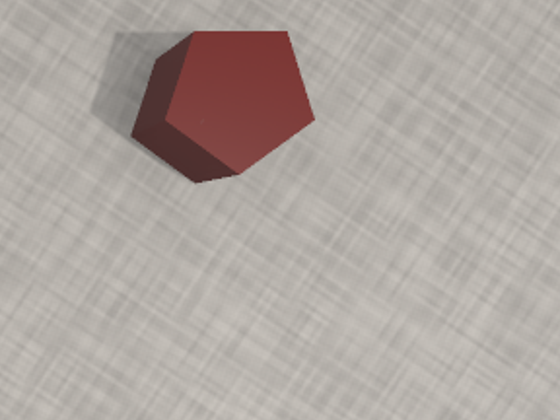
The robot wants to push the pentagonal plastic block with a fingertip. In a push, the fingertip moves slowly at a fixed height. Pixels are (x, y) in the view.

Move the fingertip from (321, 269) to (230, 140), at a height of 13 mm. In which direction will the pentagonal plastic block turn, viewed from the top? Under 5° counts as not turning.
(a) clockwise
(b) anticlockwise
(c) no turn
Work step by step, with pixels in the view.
In the view, it goes mostly up.
The center of mass is at (216, 106). Projected to the push's height, it's at (209, 109).
The push's line passes through the center of mass.
Pushing up, through the center of mass, slides it with almost no turn.
Answer: c
